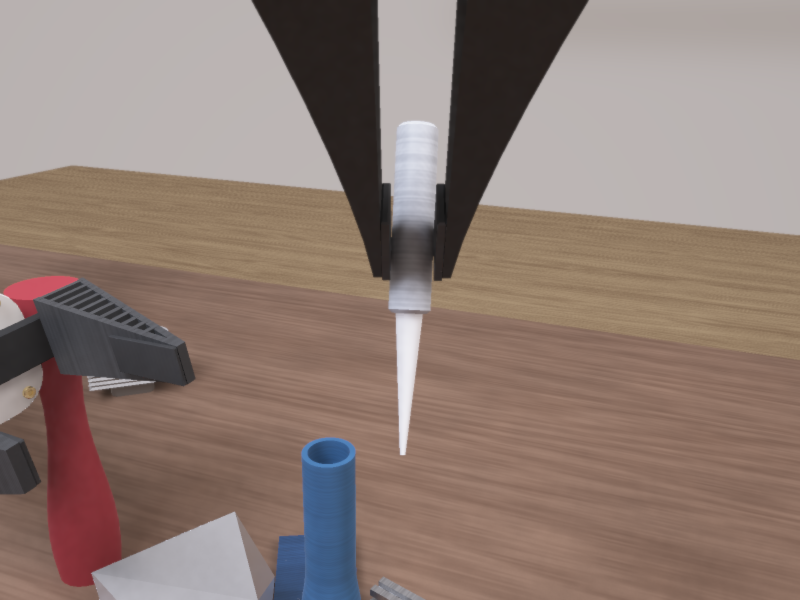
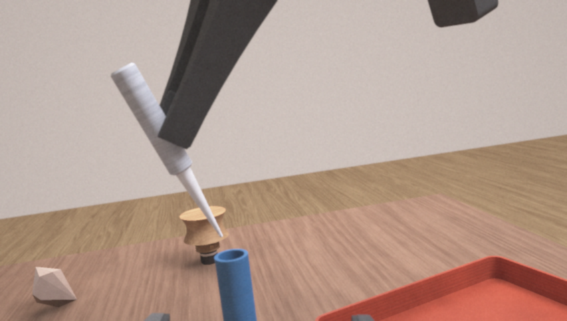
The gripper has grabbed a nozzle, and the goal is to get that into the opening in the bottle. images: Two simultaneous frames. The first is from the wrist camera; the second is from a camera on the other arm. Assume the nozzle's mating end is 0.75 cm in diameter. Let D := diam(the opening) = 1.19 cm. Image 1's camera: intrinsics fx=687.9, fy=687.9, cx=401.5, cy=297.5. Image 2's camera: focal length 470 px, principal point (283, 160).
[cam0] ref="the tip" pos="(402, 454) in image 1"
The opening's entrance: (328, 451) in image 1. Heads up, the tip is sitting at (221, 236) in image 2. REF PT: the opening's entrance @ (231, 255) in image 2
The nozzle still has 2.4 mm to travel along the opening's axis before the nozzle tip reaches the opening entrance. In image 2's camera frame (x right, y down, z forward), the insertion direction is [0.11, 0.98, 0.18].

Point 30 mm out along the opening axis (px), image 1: (327, 355)
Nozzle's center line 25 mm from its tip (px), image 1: (406, 363)
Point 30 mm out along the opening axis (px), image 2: (222, 190)
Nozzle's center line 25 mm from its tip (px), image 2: (196, 194)
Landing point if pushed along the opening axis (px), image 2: (222, 241)
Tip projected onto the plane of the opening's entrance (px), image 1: (402, 462)
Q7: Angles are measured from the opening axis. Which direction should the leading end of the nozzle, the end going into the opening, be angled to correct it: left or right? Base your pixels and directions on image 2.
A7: left
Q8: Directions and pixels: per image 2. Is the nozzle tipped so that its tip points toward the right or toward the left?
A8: Its tip points toward the right.
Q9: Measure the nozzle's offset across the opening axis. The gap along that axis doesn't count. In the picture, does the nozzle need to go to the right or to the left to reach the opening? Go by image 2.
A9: It needs to go to the right.
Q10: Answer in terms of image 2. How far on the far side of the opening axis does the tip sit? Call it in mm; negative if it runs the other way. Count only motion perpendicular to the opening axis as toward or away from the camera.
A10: 20.9
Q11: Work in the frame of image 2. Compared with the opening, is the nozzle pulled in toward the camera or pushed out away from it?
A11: Pushed out
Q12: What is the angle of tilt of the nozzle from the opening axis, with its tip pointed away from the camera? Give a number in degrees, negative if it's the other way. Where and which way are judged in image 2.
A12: 6.4
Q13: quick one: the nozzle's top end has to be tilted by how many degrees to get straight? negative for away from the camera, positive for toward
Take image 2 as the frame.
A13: -6.4°
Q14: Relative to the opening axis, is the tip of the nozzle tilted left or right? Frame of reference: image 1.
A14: Left
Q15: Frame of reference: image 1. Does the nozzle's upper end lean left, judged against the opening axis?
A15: No
